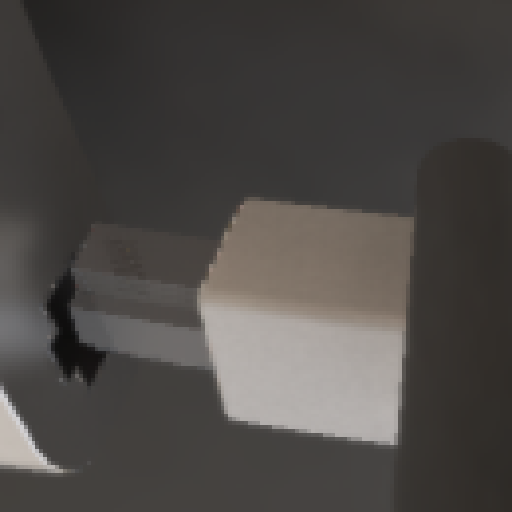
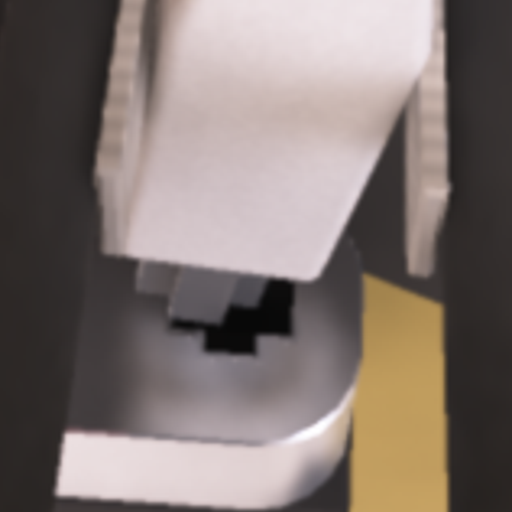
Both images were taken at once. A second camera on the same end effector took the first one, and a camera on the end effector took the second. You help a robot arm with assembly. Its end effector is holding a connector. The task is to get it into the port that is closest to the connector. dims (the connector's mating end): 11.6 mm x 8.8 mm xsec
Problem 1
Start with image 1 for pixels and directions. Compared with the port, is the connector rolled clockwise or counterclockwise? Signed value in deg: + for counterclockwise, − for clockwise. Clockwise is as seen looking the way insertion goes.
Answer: 0
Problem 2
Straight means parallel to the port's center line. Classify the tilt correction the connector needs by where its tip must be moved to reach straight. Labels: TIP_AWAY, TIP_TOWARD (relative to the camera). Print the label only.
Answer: TIP_AWAY
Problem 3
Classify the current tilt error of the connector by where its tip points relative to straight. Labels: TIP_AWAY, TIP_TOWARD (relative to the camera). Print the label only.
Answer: TIP_TOWARD
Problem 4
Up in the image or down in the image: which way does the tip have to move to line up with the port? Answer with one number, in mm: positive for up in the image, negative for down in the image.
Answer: -4.0
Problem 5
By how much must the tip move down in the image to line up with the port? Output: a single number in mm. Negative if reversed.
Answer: 4.0
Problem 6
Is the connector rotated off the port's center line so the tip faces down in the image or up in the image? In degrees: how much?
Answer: Up, 6°
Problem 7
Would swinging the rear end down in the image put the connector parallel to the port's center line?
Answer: No
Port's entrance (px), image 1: (80, 325)
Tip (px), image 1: (94, 286)
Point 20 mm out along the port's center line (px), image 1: (259, 333)
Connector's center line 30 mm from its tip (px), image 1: (384, 330)
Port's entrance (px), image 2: (233, 301)
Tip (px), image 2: (198, 269)
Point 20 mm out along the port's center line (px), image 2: (235, 202)
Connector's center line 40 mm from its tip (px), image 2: (276, 43)
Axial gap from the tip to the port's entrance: 2.2 mm
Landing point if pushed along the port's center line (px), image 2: (198, 279)
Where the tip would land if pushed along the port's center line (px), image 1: (75, 285)
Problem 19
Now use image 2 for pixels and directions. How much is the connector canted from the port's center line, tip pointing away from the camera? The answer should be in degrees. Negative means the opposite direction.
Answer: 1
